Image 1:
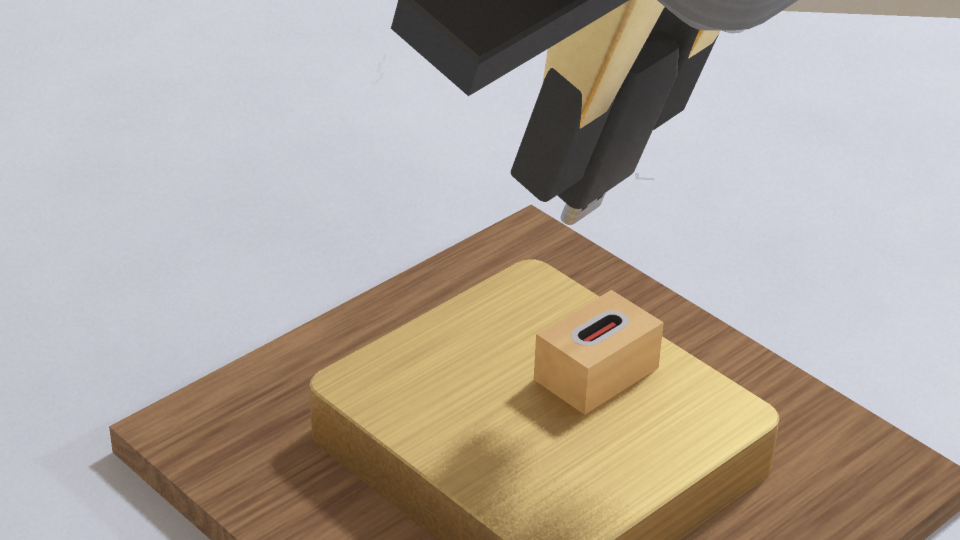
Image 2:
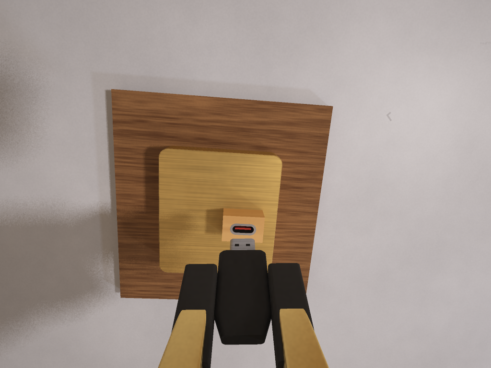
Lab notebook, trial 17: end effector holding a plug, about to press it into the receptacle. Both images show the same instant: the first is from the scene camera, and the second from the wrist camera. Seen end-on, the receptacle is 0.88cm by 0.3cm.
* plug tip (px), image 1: (580, 211)
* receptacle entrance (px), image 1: (600, 328)
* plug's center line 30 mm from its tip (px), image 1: (639, 72)
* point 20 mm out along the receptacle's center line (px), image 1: (608, 223)
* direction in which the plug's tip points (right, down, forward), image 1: [-0.23, 0.61, 0.76]
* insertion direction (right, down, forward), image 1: [-0.02, 0.80, 0.60]
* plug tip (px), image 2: (242, 240)
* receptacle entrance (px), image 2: (243, 229)
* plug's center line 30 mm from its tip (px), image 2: (242, 324)
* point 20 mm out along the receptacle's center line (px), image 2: (245, 252)
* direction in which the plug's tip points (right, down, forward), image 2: [-0.01, -0.55, 0.84]
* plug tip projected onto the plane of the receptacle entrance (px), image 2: (240, 218)
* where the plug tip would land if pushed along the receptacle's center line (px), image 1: (572, 318)
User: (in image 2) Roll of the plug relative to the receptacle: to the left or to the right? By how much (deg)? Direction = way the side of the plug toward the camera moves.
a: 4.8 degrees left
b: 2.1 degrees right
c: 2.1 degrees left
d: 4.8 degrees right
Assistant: a
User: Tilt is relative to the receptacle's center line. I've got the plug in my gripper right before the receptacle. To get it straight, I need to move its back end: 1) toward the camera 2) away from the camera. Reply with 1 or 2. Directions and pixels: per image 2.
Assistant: 1
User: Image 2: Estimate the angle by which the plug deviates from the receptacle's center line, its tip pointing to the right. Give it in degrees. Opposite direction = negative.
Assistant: 3.9
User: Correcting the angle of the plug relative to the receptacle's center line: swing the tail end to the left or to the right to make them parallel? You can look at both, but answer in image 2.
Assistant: right
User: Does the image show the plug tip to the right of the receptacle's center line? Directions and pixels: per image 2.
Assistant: no
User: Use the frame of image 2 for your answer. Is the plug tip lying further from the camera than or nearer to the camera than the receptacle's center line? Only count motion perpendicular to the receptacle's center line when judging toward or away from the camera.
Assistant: nearer
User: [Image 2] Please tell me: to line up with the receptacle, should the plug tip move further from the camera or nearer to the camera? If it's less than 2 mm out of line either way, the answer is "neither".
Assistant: further
